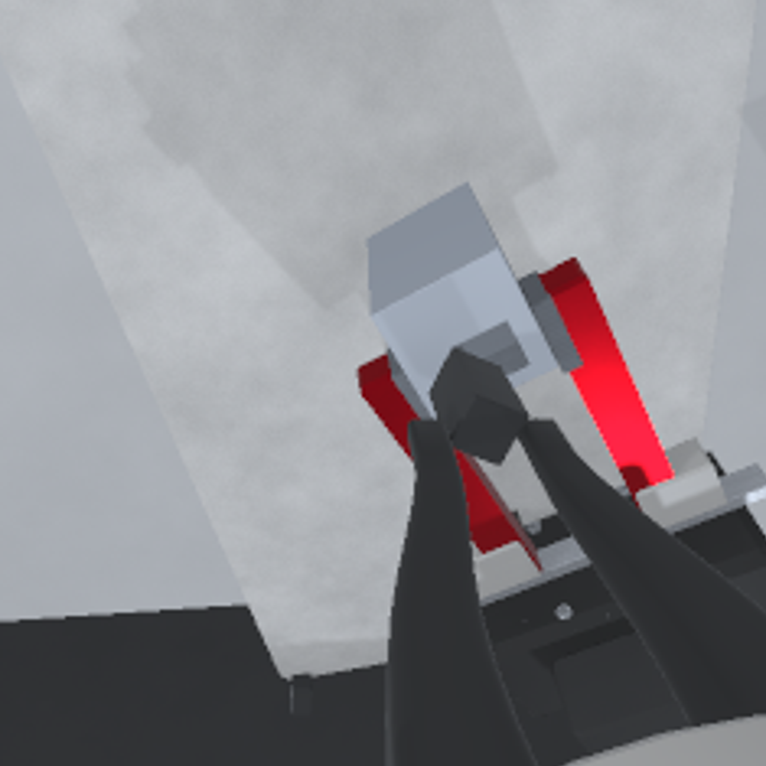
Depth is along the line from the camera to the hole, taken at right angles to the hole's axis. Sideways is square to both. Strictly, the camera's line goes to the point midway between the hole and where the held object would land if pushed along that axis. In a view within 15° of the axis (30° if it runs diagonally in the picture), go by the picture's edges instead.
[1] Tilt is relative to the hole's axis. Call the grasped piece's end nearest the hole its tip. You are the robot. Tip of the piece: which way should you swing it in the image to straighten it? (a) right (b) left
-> a

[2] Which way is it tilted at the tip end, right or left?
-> left

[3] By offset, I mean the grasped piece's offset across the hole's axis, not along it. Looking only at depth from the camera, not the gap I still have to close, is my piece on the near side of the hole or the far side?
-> It's on the far side.

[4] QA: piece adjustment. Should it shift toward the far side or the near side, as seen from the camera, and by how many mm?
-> Near side, 3.4 mm

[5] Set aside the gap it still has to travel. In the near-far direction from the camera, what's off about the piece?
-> It's too far from the camera.

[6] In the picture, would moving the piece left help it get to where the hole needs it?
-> No

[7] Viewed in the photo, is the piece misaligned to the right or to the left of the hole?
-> Left

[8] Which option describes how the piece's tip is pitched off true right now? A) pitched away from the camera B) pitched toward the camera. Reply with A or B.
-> A

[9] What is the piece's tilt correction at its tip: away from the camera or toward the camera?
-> The tip needs 6.1° toward the camera.

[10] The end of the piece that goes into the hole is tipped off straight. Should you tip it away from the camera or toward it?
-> toward

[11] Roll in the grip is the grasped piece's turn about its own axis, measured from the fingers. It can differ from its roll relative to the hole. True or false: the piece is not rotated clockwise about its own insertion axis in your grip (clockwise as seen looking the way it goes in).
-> False

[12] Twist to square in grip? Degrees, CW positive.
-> -23.1°
